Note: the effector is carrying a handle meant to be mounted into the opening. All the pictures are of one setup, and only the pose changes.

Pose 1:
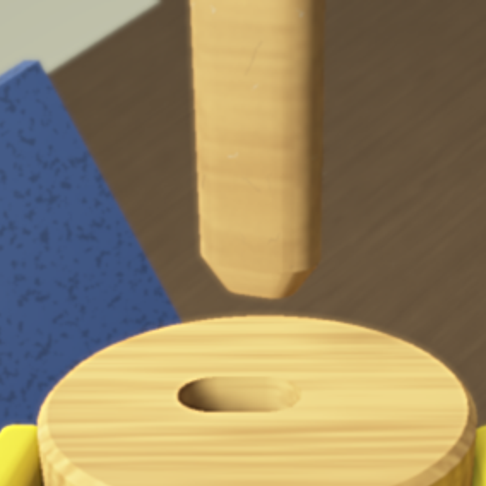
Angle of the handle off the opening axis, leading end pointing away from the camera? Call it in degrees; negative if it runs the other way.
0
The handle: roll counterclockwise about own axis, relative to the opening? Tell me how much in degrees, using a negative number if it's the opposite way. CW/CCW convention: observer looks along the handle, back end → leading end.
-20
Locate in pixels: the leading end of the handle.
[261, 288]
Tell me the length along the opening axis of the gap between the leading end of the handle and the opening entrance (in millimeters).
14 mm

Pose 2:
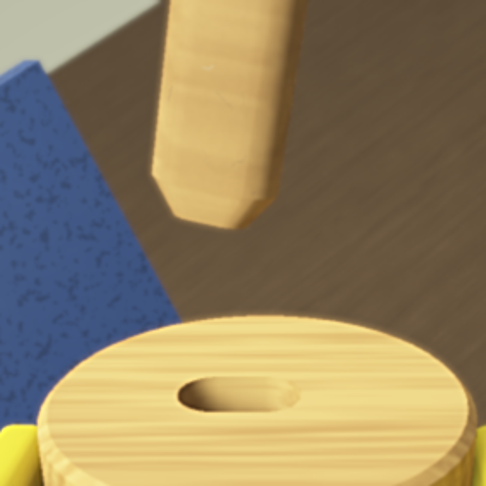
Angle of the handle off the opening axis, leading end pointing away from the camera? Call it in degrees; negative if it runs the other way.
-5
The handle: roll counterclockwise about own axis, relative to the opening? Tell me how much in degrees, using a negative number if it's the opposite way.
-12
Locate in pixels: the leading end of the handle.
[210, 219]
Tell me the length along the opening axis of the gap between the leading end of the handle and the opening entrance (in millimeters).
22 mm

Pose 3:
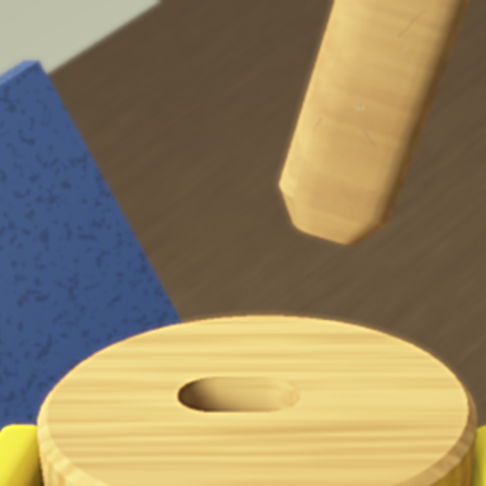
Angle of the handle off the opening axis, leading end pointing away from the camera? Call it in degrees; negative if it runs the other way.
1
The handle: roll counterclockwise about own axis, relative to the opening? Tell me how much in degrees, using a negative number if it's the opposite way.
0
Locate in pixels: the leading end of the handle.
[325, 231]
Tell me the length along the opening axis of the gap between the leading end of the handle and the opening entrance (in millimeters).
17 mm

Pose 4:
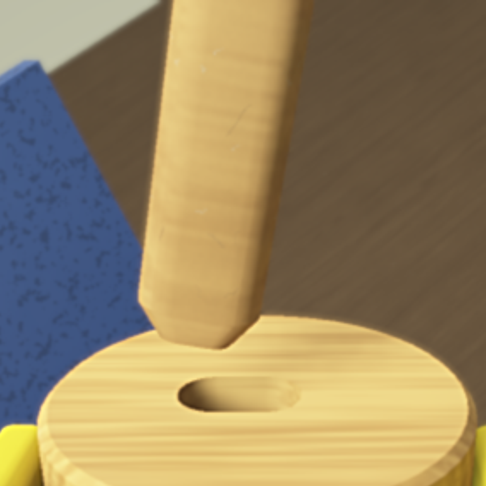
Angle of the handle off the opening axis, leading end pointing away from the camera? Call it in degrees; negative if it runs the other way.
-2
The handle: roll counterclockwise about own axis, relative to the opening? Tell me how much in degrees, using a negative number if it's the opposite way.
1
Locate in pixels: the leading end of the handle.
[194, 338]
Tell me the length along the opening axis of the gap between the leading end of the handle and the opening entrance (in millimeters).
8 mm

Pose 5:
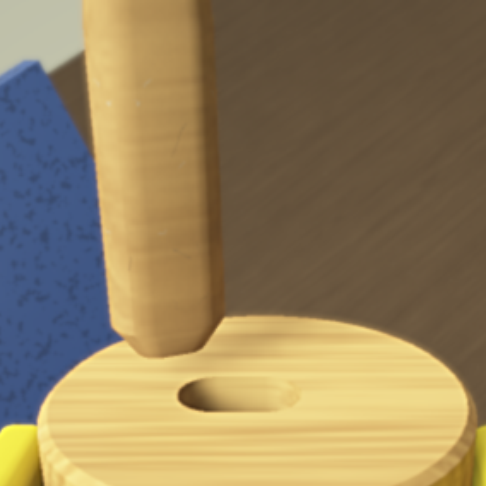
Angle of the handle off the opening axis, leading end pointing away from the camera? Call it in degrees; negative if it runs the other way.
0
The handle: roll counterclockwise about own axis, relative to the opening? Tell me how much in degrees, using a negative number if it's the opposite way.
24
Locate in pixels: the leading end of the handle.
[170, 347]
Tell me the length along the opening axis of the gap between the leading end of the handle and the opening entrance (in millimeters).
4 mm
